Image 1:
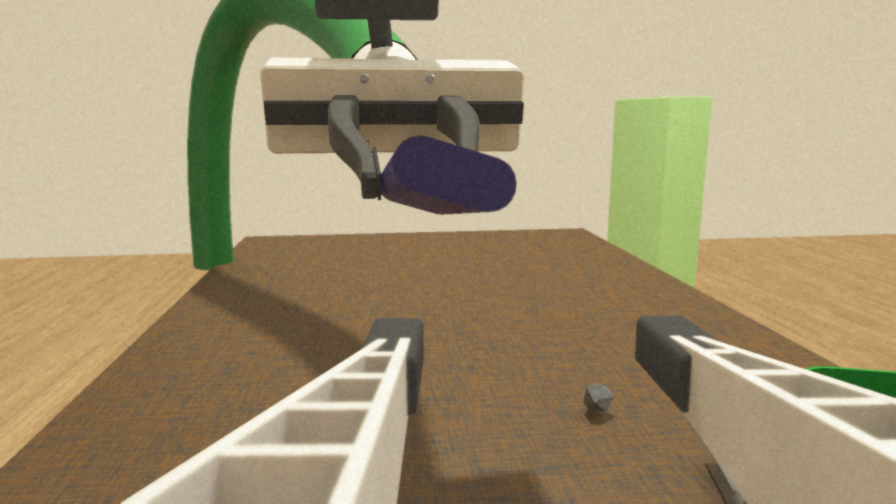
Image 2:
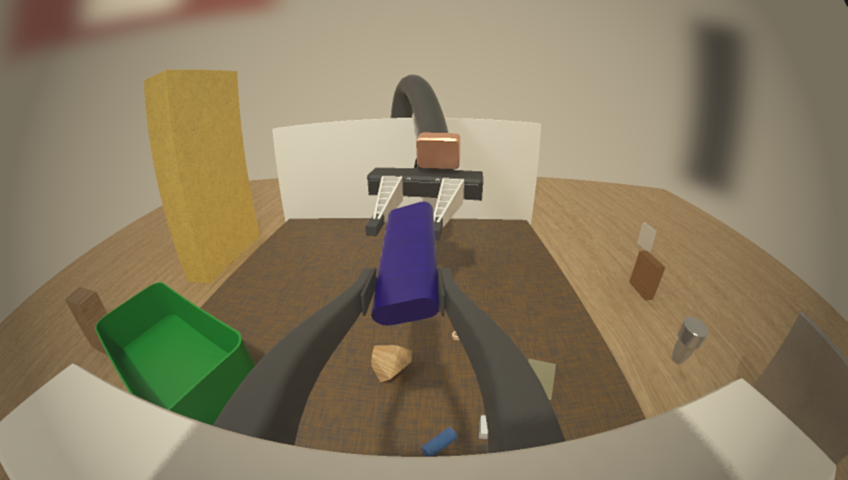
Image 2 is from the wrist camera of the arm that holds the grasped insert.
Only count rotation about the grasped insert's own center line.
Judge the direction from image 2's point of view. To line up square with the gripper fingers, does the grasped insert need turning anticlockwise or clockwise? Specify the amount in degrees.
17° clockwise

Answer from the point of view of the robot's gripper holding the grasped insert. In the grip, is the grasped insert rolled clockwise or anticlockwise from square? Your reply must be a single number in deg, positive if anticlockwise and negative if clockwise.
17

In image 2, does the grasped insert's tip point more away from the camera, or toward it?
away

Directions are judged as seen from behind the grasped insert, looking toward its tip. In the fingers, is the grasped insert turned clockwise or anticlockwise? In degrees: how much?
17° anticlockwise

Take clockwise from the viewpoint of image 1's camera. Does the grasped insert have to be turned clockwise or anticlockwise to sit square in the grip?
anticlockwise
